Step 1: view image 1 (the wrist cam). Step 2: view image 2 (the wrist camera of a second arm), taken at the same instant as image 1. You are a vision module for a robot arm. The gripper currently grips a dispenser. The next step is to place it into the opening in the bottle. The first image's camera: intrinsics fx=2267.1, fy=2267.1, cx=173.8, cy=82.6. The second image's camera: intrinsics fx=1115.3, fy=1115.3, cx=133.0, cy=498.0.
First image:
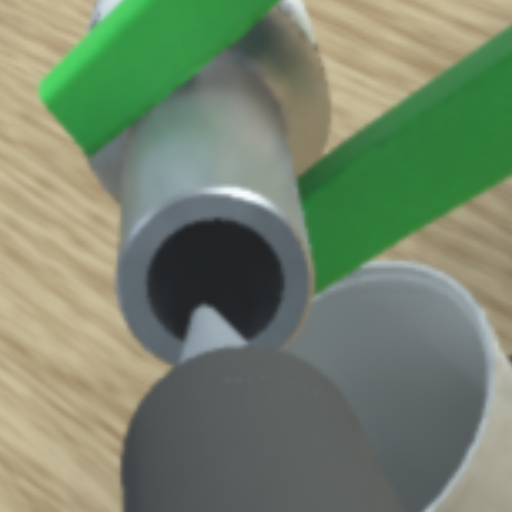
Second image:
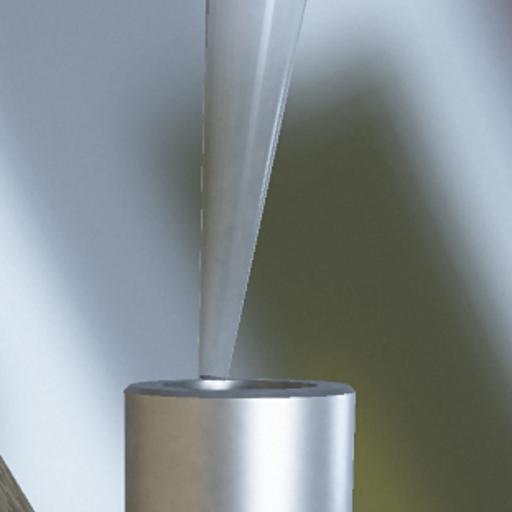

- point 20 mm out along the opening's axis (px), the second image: (242, 85)

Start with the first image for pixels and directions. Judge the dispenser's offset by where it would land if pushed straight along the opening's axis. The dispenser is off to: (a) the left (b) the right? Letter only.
a

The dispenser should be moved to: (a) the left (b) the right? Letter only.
b

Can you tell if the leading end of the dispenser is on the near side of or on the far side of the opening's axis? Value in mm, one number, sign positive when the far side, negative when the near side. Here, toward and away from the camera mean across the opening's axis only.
3
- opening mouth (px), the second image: (238, 384)
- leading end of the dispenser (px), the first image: (204, 319)

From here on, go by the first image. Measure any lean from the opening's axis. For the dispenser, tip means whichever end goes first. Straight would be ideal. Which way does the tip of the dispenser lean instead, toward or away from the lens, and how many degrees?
Away from the lens, 9°
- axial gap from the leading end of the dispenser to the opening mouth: 0 mm

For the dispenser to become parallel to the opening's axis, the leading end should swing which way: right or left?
right

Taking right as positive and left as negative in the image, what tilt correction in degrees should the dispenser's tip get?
2°
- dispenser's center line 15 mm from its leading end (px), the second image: (237, 161)
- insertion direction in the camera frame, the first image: [0.00, -0.23, 0.97]
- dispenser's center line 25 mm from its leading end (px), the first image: (222, 386)
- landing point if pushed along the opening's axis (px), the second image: (212, 382)
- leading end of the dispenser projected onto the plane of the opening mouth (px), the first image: (204, 318)
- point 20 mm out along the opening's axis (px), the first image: (221, 372)
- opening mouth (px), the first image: (215, 284)
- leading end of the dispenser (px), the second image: (212, 378)

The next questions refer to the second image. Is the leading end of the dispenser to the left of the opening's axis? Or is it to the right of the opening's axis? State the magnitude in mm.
2 mm left

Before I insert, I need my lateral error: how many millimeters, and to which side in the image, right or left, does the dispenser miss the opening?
2 mm, left
